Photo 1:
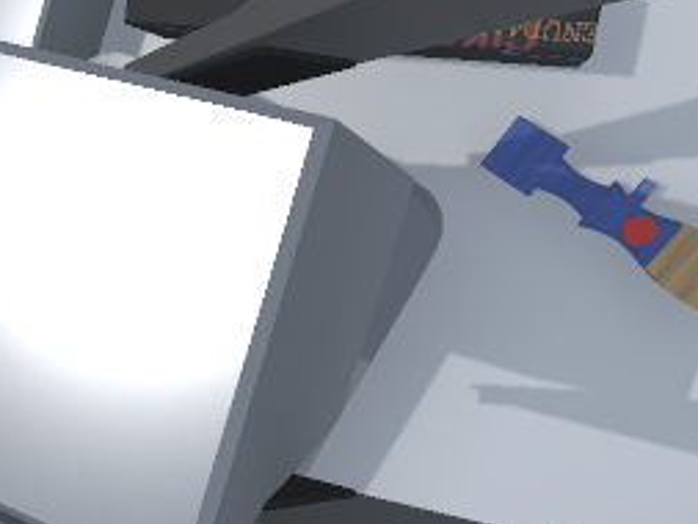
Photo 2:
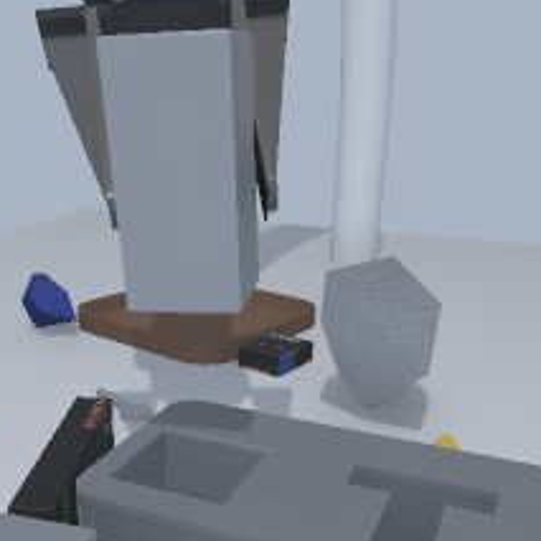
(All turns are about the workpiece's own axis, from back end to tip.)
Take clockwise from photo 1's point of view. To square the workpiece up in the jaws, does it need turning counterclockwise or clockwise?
counterclockwise
